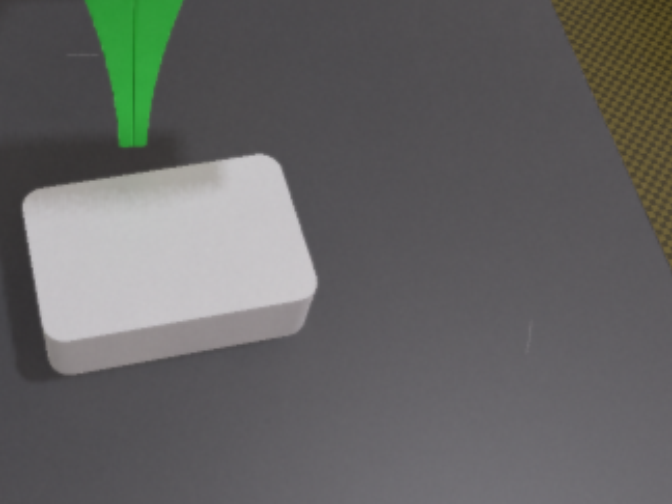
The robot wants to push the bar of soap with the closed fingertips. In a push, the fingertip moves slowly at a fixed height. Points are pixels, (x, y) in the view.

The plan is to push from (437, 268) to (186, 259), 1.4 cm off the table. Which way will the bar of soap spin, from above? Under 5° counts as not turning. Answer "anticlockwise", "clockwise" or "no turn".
no turn
